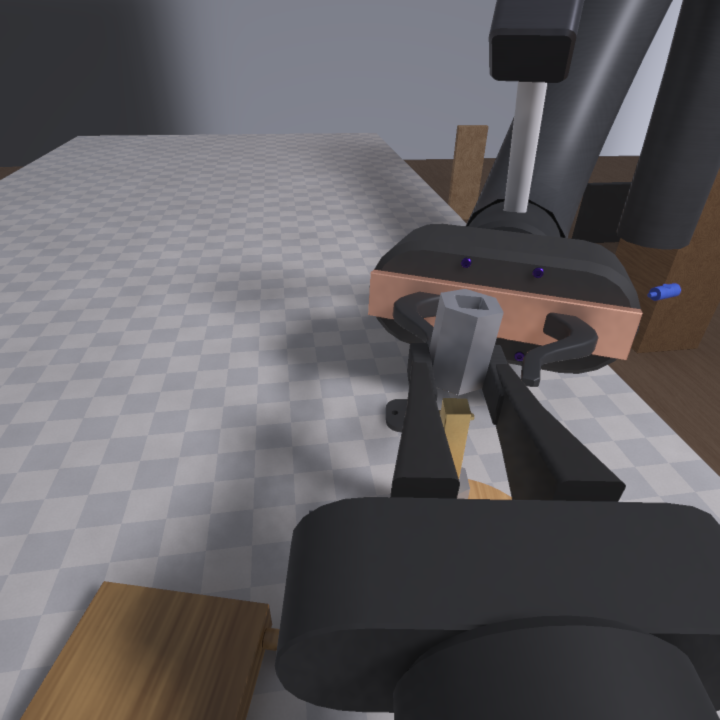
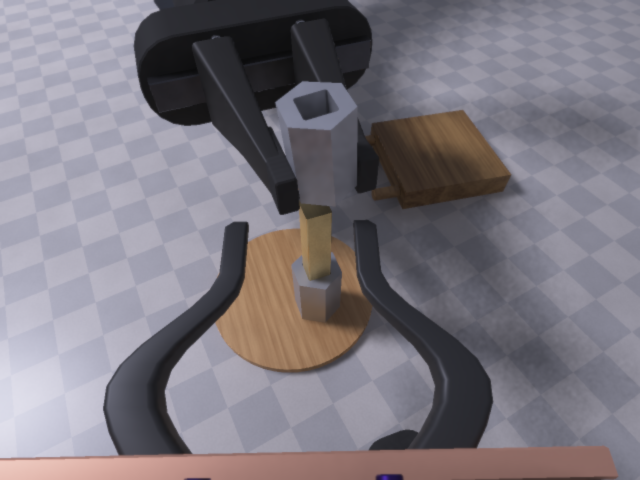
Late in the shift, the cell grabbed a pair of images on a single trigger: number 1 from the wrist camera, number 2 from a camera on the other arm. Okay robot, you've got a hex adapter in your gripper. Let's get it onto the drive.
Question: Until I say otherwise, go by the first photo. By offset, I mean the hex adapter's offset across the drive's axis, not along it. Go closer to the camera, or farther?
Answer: Closer.
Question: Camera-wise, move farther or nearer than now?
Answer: Nearer
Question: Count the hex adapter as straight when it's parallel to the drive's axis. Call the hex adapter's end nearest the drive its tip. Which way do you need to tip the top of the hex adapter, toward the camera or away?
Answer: toward
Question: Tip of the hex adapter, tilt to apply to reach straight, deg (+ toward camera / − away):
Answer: -3°
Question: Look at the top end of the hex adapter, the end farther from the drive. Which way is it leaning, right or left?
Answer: Right
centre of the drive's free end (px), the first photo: [456, 406]
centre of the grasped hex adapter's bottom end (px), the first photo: [453, 378]
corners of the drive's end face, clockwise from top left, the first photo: [442, 398], [467, 398], [471, 414], [445, 414]
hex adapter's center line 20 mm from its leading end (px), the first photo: [464, 329]
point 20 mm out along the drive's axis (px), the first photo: [463, 361]
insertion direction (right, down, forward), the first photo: [-0.02, 0.83, 0.56]
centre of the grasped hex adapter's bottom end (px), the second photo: [323, 182]
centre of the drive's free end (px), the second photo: [314, 206]
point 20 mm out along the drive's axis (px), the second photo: [313, 162]
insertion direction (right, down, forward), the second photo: [0.01, 0.61, 0.79]
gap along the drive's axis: 12 mm
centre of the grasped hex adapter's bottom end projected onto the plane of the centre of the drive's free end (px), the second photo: [323, 207]
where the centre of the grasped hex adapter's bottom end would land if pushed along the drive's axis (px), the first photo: [449, 403]
